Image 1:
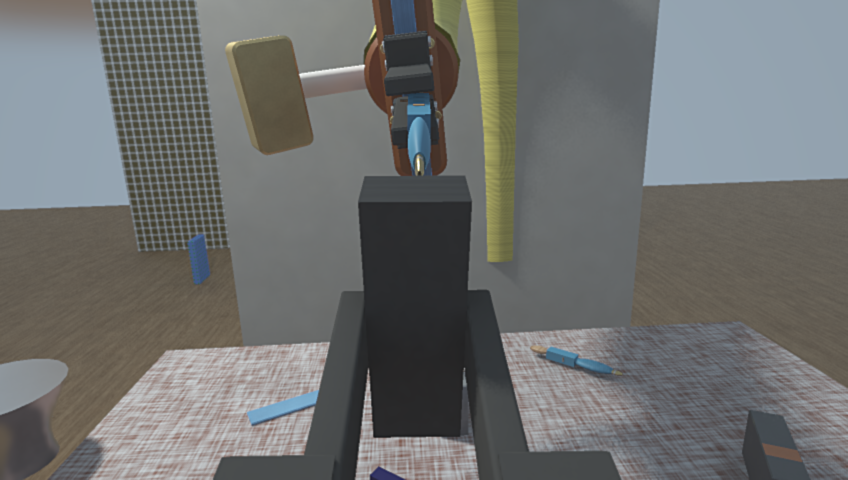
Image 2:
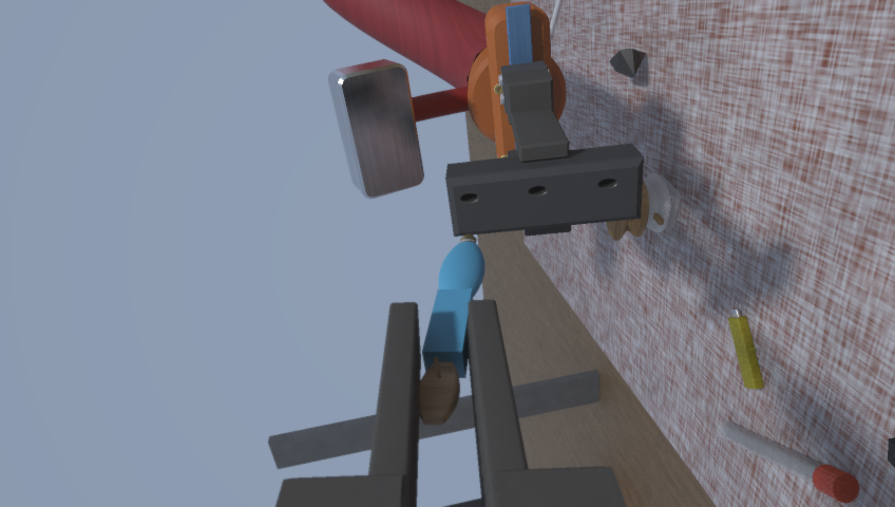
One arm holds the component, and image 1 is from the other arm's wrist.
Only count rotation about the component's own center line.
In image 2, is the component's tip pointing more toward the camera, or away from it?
Away

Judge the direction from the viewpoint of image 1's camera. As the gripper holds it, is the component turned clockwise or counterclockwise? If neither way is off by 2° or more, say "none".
Clockwise

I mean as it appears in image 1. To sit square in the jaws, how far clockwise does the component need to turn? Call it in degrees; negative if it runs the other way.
-6
